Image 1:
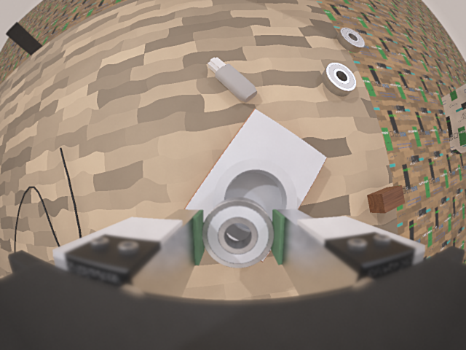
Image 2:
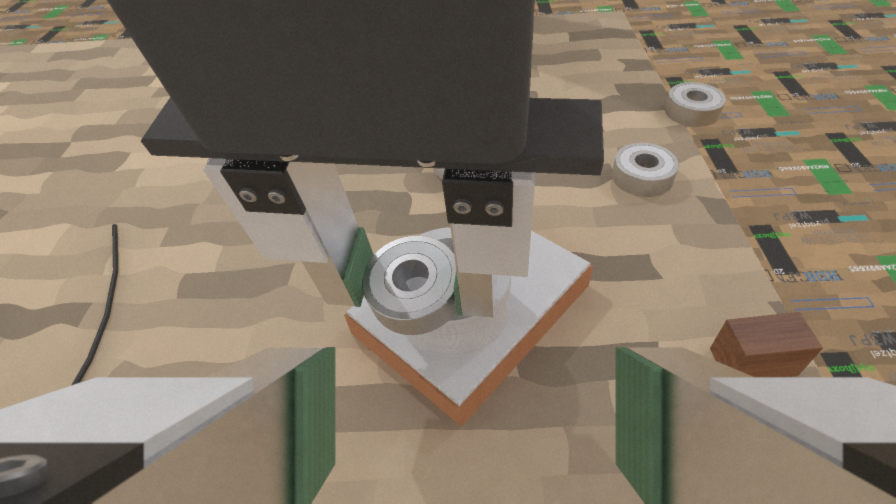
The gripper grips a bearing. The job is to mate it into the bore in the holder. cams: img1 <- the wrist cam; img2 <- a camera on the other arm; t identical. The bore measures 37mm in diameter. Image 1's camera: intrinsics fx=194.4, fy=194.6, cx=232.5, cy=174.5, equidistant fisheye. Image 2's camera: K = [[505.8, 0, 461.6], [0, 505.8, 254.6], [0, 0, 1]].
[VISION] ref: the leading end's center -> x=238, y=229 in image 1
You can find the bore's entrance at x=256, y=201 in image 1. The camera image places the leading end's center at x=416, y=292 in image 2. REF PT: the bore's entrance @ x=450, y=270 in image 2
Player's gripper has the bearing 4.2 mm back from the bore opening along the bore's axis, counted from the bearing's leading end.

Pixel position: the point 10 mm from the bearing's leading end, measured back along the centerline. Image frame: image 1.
x=237, y=234
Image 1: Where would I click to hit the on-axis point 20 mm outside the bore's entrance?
x=261, y=201
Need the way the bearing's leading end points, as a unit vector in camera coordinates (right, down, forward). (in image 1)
[0.05, -0.01, 1.00]
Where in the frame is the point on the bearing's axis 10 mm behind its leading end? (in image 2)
x=411, y=278
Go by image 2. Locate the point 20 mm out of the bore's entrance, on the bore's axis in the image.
x=446, y=236
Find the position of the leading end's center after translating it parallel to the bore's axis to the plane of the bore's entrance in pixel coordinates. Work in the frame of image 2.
x=417, y=298
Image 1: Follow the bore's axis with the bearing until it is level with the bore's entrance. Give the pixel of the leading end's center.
x=238, y=228
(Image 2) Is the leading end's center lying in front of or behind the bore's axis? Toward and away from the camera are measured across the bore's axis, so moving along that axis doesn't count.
In front
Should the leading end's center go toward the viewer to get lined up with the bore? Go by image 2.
No
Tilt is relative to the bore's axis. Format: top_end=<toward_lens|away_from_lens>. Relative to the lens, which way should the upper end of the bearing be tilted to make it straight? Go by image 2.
top_end=away_from_lens
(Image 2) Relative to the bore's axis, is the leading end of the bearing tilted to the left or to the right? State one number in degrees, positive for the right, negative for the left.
5
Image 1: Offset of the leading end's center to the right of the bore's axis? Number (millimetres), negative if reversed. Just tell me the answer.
-10.4
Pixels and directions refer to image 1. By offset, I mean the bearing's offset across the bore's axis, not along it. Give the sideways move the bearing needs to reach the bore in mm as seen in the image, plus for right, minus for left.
+10.4 mm
